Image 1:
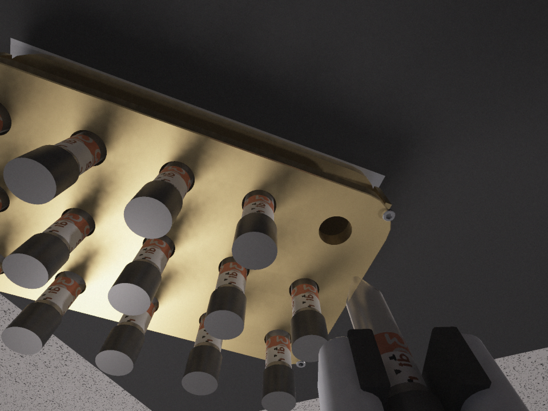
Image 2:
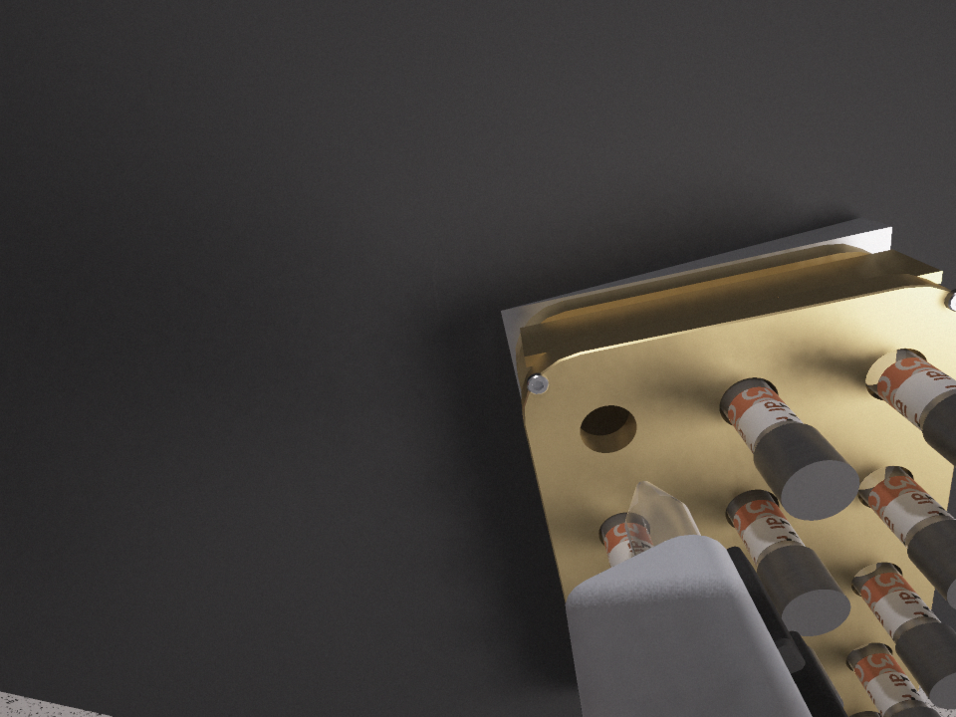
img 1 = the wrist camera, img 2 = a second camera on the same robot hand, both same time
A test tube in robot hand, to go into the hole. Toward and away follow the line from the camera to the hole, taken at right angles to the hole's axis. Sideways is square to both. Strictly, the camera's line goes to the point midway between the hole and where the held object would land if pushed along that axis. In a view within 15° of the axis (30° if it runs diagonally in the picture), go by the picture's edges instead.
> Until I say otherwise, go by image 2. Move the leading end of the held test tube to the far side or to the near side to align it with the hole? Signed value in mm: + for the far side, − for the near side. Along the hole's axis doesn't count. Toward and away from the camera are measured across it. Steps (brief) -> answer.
Image 2: leading end at (643, 487), hole at (608, 429)
Image 1: leading end at (355, 279), hole at (335, 230)
Let g be the gap along the axis, d the offset away from image 2's camera, and s the offset to the right in image 2
s ≈ 2.9 mm
In image 2 it looks 13.0 mm out along the axis: 0.58 g + 0.82 d - 0.01 s = 13.0
In image 1 it looks 18.4 mm out along the axis: 0.53 g - 0.43 d + 0.73 s = 18.4
Solving: g = 27.7 mm, d = -3.7 mm
Answer: 3.7
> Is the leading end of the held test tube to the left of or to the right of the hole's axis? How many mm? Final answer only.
2.9 mm right
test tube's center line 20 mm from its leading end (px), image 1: (373, 322)
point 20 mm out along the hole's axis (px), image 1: (344, 258)
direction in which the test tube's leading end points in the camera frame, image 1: [-0.04, -0.45, 0.89]
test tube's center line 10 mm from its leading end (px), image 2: (656, 519)
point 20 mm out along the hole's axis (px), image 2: (626, 480)
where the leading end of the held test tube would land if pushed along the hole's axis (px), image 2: (615, 414)
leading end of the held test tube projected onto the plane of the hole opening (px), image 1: (341, 238)
